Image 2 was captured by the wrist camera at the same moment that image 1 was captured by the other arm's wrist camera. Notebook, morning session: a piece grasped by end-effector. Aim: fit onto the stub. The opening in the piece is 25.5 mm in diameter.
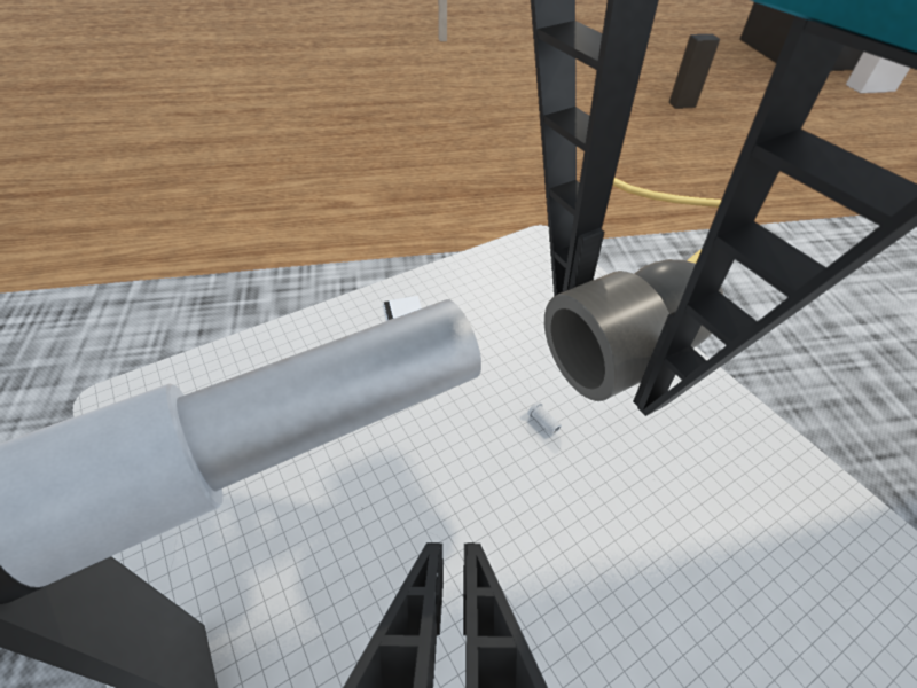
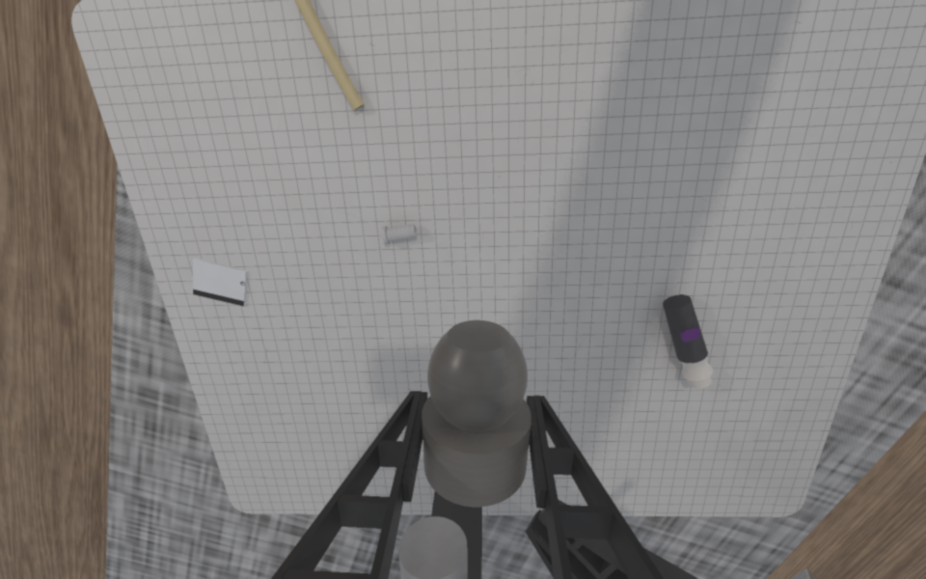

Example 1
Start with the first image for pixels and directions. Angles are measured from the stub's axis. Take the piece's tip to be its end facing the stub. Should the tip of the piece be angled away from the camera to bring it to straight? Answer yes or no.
no
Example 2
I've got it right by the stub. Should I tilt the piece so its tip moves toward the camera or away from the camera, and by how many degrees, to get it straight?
Tip toward the camera, 2.8°
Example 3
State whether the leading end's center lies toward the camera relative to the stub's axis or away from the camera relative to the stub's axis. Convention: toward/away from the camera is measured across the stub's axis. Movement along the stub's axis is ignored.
toward
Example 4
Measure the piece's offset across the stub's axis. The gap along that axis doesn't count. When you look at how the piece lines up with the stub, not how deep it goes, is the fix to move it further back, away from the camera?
Yes
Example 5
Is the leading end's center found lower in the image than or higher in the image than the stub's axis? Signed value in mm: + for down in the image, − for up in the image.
15.6
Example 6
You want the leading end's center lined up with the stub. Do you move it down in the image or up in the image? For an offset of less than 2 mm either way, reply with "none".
up
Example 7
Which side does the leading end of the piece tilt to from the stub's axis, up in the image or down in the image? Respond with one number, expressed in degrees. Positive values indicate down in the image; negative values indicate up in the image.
0.5
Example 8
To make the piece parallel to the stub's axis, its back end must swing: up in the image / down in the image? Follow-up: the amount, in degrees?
0.5° down
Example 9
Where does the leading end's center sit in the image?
[576, 349]
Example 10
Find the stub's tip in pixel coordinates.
[459, 339]
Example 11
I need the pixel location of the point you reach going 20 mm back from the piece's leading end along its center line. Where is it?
[629, 324]
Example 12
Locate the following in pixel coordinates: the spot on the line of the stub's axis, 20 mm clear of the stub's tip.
[519, 315]
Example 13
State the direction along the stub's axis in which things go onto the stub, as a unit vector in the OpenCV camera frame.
[-0.87, 0.35, -0.34]
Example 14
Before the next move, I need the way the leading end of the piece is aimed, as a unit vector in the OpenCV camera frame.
[-0.88, 0.37, -0.29]
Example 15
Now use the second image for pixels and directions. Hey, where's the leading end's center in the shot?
[475, 463]
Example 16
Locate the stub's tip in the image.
[432, 546]
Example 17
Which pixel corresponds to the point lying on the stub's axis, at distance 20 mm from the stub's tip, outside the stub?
[430, 503]
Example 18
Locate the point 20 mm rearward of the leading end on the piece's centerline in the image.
[476, 415]
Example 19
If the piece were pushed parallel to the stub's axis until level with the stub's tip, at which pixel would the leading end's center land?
[475, 530]
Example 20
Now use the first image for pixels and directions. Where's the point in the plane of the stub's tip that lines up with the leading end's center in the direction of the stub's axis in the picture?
[485, 389]
